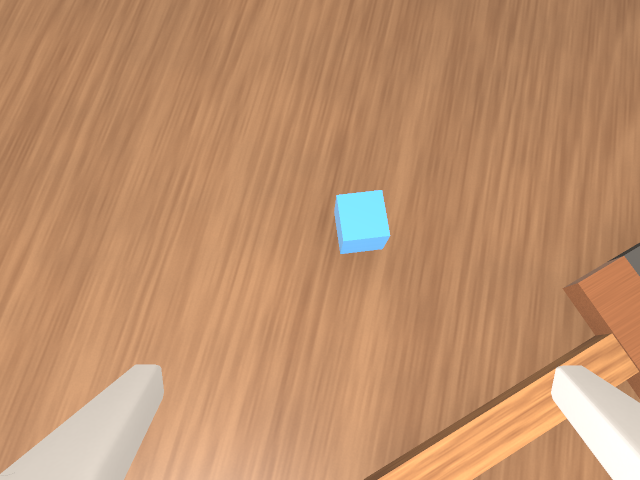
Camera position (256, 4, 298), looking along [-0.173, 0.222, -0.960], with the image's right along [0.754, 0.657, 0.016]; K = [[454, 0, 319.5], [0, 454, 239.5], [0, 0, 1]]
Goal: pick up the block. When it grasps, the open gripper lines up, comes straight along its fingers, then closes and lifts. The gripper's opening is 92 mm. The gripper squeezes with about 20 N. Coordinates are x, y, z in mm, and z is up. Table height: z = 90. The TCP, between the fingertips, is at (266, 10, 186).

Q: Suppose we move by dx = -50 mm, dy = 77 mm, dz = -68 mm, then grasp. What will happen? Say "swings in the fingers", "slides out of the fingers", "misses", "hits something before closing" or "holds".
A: misses

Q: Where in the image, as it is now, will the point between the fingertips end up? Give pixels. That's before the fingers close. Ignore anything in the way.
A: (368, 159)
